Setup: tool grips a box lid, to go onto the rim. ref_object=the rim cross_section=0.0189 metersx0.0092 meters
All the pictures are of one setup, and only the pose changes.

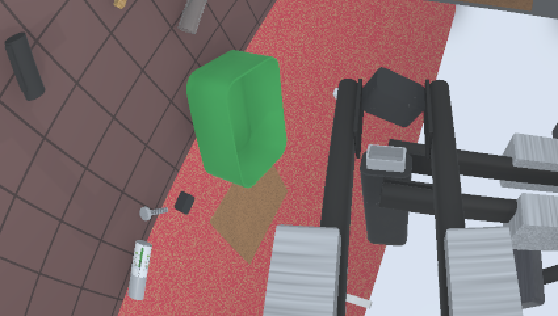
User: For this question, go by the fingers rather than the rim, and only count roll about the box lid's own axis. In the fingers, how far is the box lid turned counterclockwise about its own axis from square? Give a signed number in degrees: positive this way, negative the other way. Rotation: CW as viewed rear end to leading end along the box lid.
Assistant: -1
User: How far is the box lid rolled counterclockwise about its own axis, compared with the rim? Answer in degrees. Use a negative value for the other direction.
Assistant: 5
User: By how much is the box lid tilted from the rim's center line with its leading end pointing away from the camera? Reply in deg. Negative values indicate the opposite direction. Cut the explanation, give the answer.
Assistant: 3

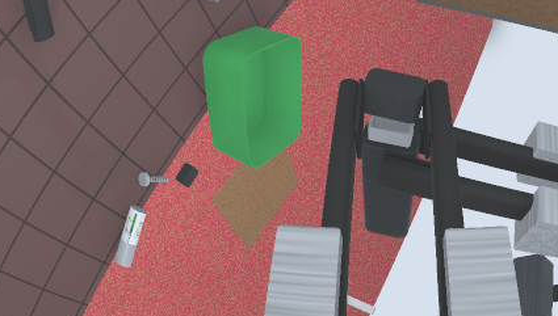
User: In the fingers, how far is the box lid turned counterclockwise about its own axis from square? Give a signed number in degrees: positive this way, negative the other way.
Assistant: -13
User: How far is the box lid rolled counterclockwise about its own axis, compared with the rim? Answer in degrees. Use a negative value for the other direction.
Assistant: 0
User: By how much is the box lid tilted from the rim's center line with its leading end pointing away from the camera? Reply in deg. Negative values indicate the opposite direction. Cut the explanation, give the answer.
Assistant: -5

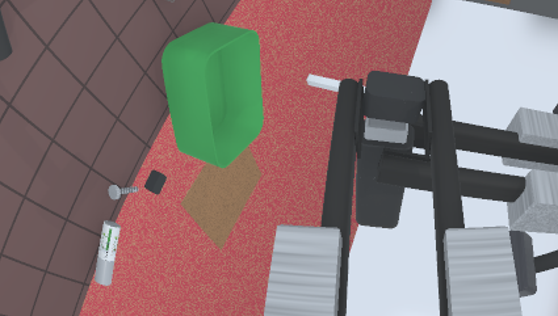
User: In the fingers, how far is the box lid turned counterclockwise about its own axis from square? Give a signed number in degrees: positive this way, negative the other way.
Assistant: 0
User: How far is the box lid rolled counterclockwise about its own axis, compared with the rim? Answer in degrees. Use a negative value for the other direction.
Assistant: 4
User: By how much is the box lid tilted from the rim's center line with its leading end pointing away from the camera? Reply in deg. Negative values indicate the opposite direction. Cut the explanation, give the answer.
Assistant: 0
